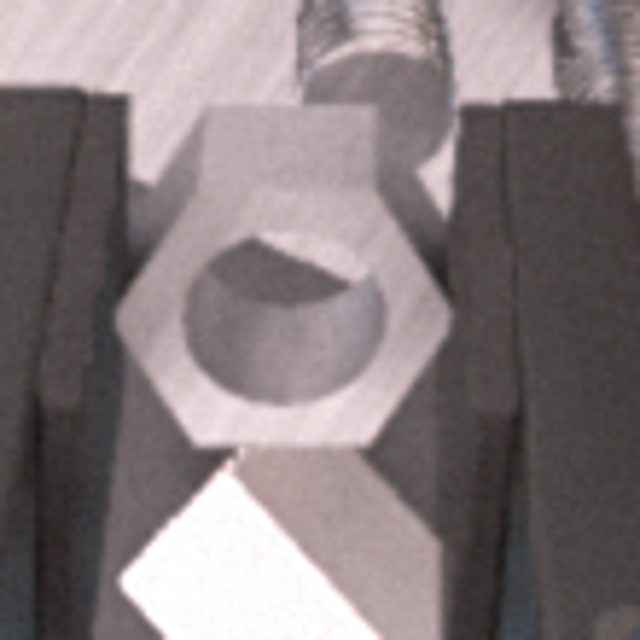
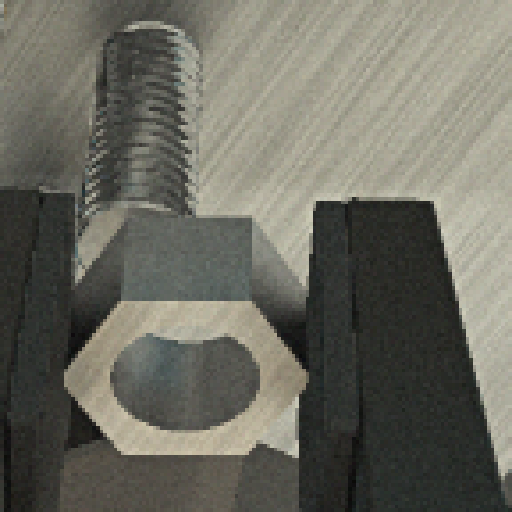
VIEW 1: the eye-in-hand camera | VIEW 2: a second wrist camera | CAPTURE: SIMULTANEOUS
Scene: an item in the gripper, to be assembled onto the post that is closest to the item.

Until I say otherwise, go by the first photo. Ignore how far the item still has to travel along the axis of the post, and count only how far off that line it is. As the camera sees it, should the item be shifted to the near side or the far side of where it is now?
the near side
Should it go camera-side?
Yes.
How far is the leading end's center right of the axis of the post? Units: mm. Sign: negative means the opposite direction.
-5
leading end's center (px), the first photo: (289, 224)
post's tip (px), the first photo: (374, 114)
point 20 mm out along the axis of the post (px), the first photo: (373, 342)
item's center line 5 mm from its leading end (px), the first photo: (286, 279)
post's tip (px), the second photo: (134, 249)
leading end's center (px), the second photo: (190, 290)
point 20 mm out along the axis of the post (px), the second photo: (116, 451)
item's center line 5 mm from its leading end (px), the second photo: (187, 342)
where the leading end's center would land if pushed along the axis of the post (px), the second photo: (193, 226)
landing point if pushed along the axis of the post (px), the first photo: (293, 149)
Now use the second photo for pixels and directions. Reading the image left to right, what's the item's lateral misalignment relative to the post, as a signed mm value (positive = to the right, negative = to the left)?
+5 mm
